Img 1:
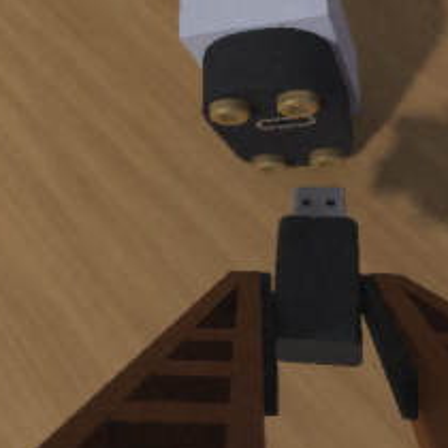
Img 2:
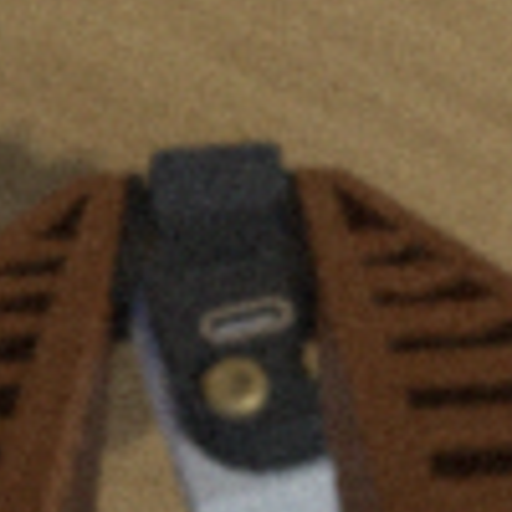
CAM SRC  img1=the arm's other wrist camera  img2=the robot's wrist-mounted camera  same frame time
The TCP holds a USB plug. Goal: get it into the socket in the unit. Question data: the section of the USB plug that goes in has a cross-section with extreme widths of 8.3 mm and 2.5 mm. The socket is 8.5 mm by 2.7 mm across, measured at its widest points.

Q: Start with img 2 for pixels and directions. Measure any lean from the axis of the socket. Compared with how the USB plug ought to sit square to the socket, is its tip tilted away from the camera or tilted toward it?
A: Away from the camera
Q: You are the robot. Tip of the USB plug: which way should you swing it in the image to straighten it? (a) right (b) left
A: a
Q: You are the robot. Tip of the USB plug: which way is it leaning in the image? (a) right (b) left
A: b
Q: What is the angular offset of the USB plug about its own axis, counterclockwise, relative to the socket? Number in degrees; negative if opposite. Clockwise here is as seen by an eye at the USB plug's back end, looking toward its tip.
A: -9
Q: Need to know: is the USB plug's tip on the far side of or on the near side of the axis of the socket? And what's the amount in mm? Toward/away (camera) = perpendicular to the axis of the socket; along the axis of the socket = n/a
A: 1 mm to the near side
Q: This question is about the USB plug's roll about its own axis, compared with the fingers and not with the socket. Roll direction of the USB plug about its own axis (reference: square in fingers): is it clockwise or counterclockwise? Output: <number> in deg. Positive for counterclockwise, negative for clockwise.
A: +5
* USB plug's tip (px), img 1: [318, 190]
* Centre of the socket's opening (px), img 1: [285, 122]
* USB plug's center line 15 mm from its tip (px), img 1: [317, 276]
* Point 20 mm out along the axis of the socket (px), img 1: [291, 244]
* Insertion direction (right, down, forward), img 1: [0.01, -0.88, 0.48]
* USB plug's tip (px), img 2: [199, 261]
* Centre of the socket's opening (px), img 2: [246, 320]
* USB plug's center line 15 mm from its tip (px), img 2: [209, 216]
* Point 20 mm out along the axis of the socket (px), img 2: [242, 203]
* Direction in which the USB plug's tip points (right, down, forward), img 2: [-0.07, 0.51, 0.86]
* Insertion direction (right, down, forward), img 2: [0.04, 0.80, 0.60]
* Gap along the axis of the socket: 12 mm
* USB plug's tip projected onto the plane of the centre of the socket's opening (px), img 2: [204, 328]
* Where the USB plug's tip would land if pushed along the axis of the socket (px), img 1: [314, 119]
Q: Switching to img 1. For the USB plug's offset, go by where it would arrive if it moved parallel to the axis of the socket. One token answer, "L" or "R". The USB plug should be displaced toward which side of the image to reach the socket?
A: L
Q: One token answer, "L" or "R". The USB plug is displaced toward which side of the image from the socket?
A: R
